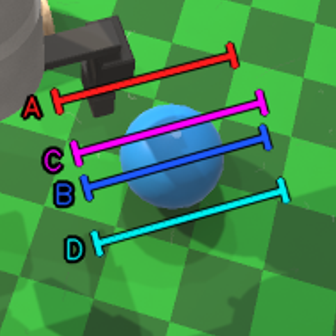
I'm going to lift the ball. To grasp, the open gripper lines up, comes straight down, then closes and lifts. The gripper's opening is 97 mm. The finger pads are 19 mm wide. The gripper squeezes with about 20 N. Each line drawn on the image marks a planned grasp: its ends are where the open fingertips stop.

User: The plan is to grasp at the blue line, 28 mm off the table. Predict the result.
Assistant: It's held firmly, and lifts cleanly.
